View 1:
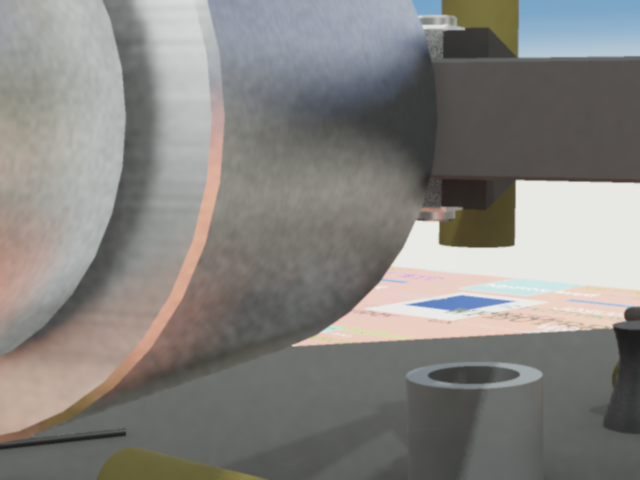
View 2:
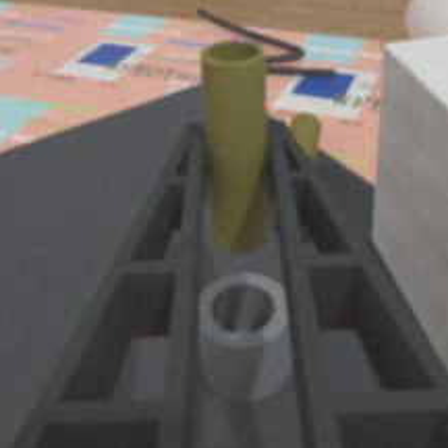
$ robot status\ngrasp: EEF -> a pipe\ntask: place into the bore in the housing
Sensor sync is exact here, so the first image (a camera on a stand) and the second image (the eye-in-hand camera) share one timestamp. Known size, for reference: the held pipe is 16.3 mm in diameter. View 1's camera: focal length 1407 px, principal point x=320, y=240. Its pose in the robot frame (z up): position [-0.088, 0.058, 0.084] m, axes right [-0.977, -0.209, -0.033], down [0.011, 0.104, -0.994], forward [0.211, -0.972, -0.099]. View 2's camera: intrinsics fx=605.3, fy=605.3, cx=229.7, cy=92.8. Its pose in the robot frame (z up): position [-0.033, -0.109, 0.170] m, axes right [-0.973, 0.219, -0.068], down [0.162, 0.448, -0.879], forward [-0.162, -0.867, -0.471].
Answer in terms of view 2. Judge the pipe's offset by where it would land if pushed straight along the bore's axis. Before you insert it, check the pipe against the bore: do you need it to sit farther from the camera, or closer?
Closer
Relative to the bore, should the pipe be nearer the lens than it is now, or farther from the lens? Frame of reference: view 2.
Nearer
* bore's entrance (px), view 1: x=473, y=374
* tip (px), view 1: x=476, y=244
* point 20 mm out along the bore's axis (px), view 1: x=471, y=282
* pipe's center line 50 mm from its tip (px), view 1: x=480, y=8
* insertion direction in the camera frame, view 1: [0.03, 0.99, 0.10]
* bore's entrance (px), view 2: x=242, y=307
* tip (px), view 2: x=240, y=234
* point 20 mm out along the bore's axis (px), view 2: x=238, y=259
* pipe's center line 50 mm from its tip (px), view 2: x=233, y=77
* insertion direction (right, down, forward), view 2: [0.07, 0.88, 0.47]
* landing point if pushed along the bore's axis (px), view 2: x=245, y=304
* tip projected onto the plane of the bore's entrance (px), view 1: x=479, y=373
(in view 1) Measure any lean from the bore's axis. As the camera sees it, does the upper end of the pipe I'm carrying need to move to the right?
No
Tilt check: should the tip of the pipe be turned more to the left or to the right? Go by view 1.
right
